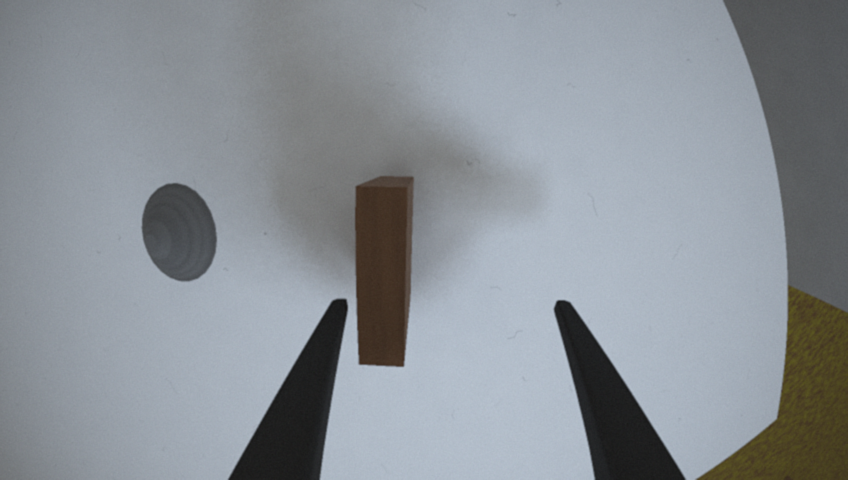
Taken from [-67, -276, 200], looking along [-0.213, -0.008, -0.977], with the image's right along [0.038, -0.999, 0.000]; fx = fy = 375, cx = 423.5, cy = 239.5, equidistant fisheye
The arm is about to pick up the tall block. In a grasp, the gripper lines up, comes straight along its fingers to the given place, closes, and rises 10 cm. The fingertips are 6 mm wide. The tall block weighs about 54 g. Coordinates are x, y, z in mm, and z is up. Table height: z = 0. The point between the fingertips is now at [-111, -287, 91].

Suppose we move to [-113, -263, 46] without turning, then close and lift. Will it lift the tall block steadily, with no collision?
Yes.

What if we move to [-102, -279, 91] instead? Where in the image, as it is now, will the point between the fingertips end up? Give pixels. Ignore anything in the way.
[426, 277]

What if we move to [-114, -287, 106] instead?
[456, 336]

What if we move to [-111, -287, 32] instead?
[444, 257]
